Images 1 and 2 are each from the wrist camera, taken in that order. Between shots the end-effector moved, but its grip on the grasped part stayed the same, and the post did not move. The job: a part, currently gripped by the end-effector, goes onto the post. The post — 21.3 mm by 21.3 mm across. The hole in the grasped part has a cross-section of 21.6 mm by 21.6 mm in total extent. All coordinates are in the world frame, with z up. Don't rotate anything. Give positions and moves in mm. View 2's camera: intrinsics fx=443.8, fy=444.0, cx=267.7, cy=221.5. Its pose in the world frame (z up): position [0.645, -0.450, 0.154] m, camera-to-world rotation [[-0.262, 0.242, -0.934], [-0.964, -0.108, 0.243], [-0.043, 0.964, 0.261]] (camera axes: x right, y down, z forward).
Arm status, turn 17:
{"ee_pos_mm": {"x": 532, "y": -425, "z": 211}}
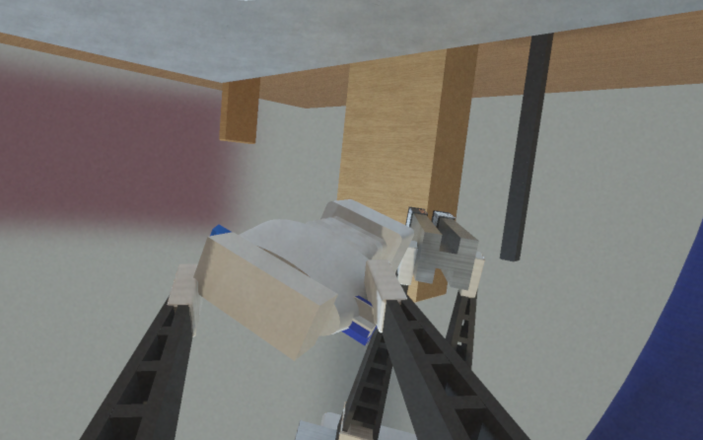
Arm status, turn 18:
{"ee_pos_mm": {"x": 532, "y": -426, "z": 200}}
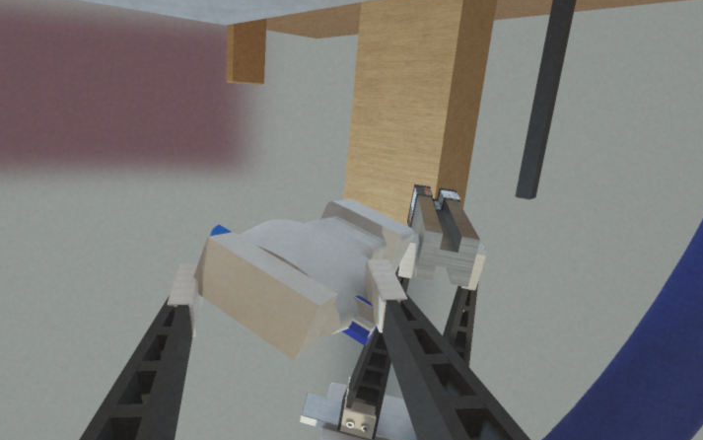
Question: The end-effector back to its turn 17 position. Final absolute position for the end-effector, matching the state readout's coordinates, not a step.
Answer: {"x": 532, "y": -425, "z": 211}
